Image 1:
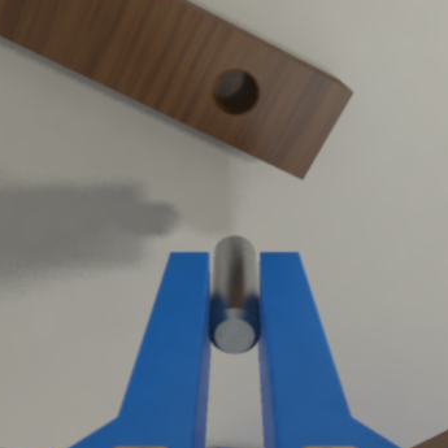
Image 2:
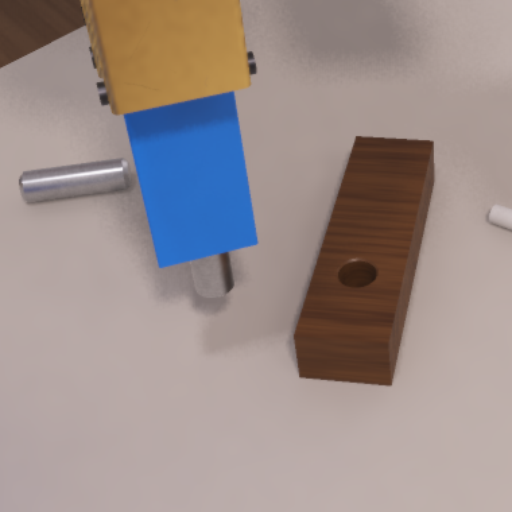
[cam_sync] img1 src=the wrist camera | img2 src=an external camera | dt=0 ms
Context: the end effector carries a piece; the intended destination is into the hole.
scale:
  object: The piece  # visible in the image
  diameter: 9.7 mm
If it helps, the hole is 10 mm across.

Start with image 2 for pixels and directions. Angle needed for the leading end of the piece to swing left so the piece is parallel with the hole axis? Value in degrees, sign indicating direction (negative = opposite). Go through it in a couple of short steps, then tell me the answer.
Leading end at [215, 288]
10 mm back along its center line: [209, 257]
If it were straight, that would be at [210, 258]
The difference has a component of 0.2 px left
At about 4.18 px/mm, that's 0.2 / 4.18 = 0.0 mm
Its back end leans asin(0.0 / 10) = 0° that way
Answer: 0
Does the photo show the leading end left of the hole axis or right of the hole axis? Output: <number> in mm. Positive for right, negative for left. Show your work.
Leading end at [215, 288], hole at [357, 272]
Gap along the axis ≈ 6.3 mm
Pushed straight in, it lands at [219, 306]
Its miss has a component of 141.2 px left
Scale that way ≈ 3.95 px/mm
Offset = 141.2 / 3.95 = 35.7 mm
Answer: -35.7
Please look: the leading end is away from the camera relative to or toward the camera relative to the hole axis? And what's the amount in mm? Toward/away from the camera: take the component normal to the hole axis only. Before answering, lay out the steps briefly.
Image 2: leading end at [215, 288], hole at [357, 272]
Image 1: leading end at [234, 252], hole at [235, 93]
Let g be the gap along the axis, d the offset away from image 2's camera, and s the offset to the right in image 2
s ≈ -35.7 mm
In image 2 it looks -0.6 mm out along the axis: 0.73 g + 0.68 d + 0.06 s = -0.6
In image 1 it looks -8.6 mm across the axis (right is positive): -0.93 d + 0.36 s = -8.6
Solving: g = 6.4 mm, d = -4.6 mm
Answer: Toward, 4.6 mm
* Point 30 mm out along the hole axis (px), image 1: [244, 130]
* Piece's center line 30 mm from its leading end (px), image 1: [234, 328]
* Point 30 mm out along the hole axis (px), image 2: [349, 182]
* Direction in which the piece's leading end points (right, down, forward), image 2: [0.05, 0.82, 0.57]
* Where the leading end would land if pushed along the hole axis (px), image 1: [233, 240]
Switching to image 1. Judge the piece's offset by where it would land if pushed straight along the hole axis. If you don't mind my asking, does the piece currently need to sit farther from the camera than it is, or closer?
closer
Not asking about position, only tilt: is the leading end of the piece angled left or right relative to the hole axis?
Right
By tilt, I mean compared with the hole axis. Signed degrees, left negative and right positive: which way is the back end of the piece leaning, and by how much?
-3°
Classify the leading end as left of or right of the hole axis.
Left
